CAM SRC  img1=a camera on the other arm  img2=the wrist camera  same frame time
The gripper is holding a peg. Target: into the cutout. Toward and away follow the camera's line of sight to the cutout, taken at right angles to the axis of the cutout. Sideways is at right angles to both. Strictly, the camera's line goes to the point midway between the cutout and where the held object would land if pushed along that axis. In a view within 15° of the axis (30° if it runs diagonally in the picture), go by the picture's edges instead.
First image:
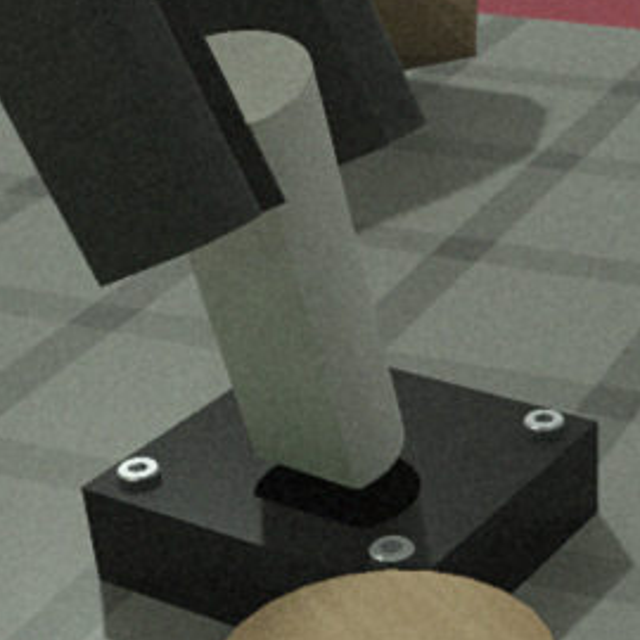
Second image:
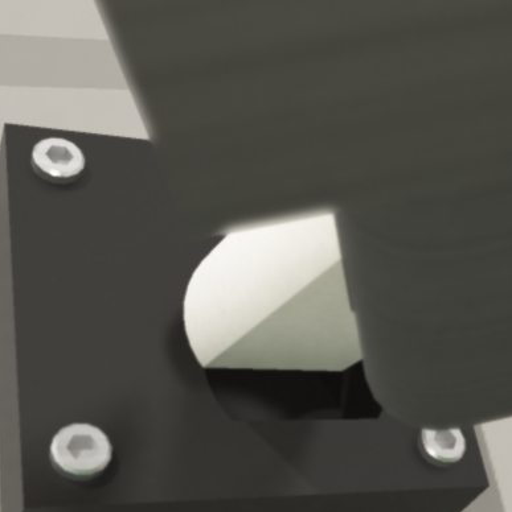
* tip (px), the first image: (329, 444)
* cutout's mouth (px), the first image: (337, 489)
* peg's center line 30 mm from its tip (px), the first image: (277, 266)
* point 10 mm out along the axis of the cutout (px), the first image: (330, 422)
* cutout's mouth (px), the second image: (298, 368)
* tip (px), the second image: (271, 320)
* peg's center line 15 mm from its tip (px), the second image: (325, 277)
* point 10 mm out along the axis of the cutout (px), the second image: (328, 323)
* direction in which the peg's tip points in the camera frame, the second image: [-0.52, 0.29, 0.81]
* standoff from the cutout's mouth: 4 mm
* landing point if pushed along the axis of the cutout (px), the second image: (261, 337)
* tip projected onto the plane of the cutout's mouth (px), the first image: (332, 468)
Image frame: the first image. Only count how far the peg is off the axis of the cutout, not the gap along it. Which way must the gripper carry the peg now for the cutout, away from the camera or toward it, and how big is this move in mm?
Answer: Toward the camera, 6 mm.
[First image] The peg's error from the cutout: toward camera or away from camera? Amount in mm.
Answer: Away from camera, 6 mm.
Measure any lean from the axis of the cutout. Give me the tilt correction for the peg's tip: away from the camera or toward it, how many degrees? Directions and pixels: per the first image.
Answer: Toward the camera, 13°
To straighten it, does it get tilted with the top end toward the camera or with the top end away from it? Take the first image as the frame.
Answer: Top away
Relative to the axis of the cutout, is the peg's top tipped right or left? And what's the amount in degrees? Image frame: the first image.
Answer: left, 8 deg
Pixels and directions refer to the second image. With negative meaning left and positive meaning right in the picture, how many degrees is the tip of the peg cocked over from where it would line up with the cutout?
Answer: -10°
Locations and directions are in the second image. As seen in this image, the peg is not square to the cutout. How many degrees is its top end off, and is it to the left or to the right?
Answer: 10 degrees, to the right
